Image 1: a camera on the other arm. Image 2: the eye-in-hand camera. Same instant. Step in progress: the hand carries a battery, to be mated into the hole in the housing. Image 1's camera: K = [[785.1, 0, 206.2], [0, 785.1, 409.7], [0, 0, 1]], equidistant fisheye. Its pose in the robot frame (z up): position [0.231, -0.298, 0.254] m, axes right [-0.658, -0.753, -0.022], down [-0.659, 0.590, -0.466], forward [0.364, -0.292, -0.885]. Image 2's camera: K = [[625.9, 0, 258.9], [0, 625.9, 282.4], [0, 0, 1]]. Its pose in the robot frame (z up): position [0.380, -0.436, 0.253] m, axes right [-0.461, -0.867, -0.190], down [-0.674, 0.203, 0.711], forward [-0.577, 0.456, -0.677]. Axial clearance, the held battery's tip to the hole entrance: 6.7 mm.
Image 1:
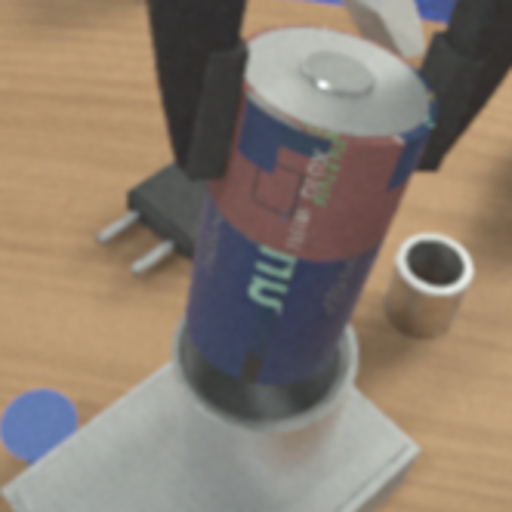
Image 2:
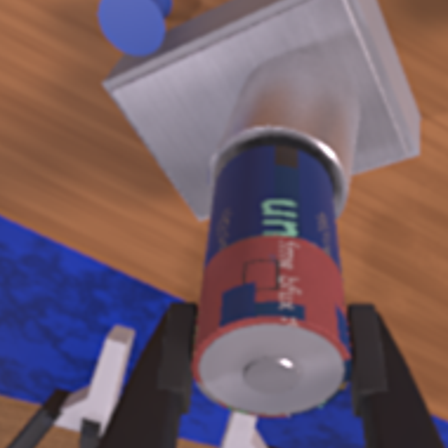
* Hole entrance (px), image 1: (264, 348)
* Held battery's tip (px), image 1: (263, 321)
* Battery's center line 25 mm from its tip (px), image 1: (288, 237)
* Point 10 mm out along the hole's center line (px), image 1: (266, 321)
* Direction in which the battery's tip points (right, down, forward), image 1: [-0.13, 0.53, 0.84]
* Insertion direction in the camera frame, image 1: [0.02, 0.47, 0.88]
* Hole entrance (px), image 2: (276, 189)
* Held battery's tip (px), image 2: (272, 196)
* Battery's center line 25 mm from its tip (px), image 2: (272, 256)
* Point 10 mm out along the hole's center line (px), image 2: (270, 211)
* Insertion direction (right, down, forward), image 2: [0.19, -0.71, 0.68]
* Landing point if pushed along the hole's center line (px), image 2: (277, 182)
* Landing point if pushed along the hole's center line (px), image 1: (262, 338)

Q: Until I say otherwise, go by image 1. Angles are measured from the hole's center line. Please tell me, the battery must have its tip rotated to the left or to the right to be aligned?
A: To the right.

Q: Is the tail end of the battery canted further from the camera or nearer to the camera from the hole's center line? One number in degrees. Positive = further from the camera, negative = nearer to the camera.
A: 5.6

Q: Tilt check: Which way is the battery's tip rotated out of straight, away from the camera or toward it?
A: The tip is rotated 5.6° toward the camera.

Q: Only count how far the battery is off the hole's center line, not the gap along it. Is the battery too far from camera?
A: Yes

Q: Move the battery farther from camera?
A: No
